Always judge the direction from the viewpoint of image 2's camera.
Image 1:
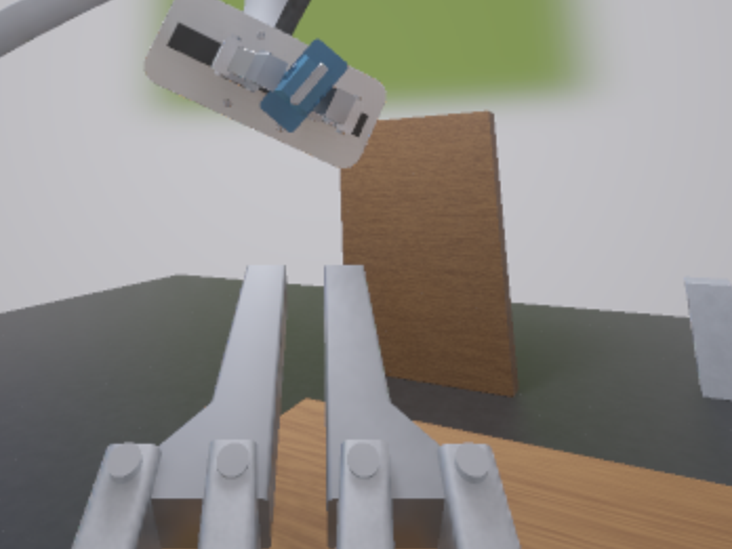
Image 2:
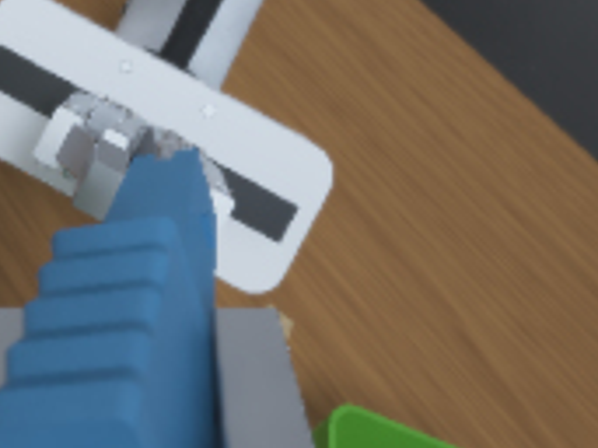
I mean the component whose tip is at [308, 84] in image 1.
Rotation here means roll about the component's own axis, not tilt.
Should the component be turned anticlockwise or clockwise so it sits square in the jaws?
Clockwise
